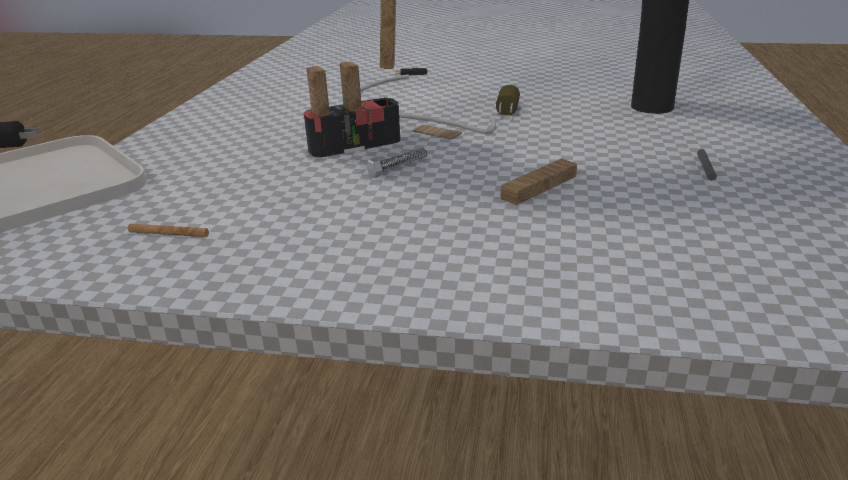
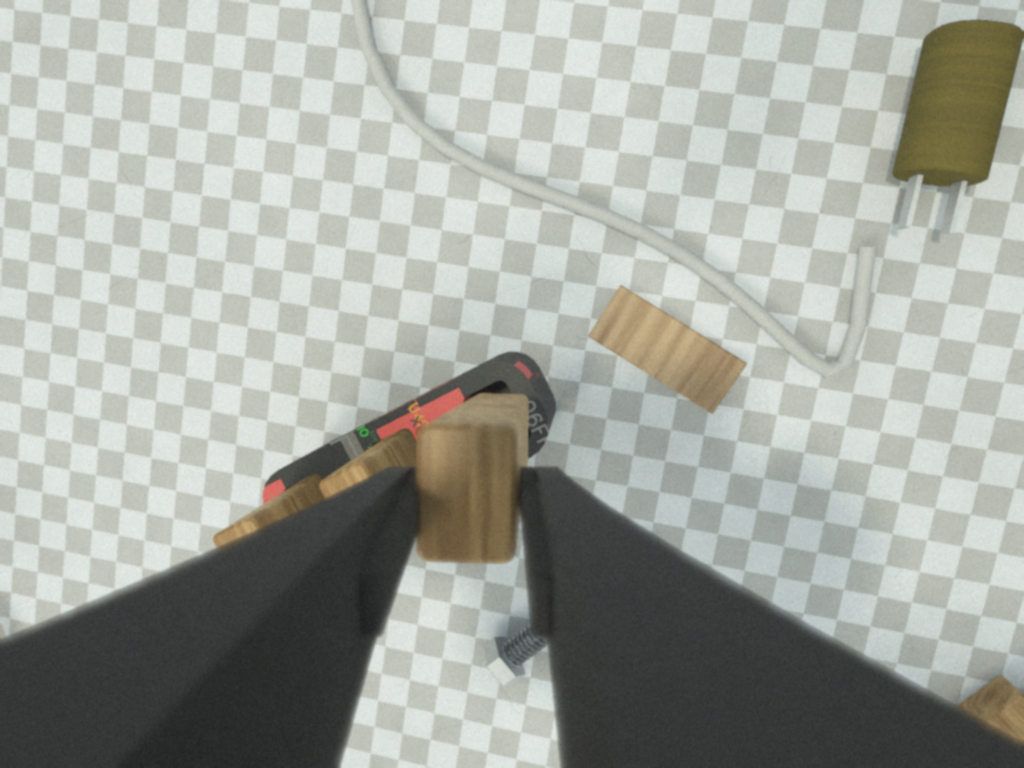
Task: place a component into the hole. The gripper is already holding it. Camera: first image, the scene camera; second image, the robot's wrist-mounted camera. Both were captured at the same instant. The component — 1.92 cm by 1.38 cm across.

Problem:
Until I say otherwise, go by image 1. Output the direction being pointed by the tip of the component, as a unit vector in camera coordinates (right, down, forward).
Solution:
[-0.05, 0.91, 0.41]

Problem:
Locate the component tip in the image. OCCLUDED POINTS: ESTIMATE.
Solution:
[387, 67]

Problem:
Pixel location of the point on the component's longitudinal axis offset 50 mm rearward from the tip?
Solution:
[388, 14]

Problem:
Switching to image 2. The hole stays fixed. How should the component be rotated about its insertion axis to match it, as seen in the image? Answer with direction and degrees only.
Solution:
counterclockwise 28 degrees

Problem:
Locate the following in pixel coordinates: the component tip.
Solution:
[500, 431]

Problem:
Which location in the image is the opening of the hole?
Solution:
[497, 418]

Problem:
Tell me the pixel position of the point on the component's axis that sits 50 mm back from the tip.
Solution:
[484, 460]

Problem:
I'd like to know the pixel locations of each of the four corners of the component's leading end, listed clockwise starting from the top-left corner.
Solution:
[477, 396], [525, 397], [524, 466], [476, 465]

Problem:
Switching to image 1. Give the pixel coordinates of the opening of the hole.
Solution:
[383, 102]

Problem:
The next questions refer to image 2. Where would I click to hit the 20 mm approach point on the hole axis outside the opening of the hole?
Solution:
[487, 430]

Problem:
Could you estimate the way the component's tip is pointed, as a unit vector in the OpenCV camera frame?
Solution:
[0.06, -0.04, 1.00]

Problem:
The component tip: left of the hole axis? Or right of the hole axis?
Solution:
right

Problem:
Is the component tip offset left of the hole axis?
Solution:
no

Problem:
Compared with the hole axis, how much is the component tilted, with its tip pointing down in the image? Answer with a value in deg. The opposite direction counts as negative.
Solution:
5

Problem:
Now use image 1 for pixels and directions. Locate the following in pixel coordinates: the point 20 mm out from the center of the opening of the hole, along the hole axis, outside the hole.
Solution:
[382, 83]

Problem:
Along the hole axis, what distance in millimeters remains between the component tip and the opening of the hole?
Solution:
35.2 mm

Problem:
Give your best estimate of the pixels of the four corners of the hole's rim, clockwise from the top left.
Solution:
[372, 101], [386, 99], [393, 104], [380, 106]

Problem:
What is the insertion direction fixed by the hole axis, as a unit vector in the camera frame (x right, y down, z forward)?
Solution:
[0.02, 0.87, 0.49]

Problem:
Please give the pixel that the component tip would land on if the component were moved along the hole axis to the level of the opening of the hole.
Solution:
[389, 101]

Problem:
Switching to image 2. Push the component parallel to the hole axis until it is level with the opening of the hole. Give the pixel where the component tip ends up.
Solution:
[516, 409]

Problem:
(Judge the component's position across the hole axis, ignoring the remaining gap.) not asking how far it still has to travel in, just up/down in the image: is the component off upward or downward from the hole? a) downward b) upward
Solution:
b

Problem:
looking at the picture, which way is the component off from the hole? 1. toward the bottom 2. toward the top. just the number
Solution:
2
